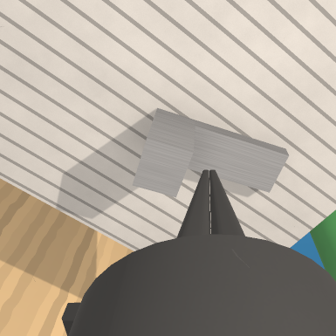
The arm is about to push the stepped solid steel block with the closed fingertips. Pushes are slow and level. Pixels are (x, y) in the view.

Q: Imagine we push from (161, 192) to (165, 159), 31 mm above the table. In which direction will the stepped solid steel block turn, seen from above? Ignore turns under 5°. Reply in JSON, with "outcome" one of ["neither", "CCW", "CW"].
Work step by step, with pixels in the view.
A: In the view, it goes mostly up.
The center of mass is at (191, 152). Projected to the push's height, it's at (191, 157).
The push's line passes left of the center of mass.
Pushing up, left of the center of mass, turns it clockwise.
Answer: {"outcome": "CW"}
